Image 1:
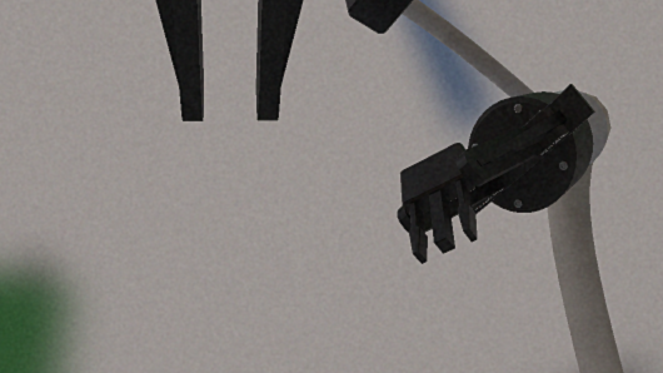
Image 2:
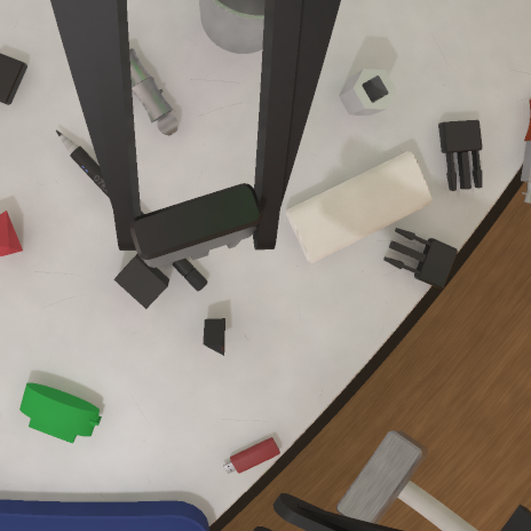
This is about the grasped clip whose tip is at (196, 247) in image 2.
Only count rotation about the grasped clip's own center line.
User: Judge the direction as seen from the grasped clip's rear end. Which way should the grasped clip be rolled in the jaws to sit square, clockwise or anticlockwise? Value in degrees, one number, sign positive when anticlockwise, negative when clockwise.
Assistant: -18
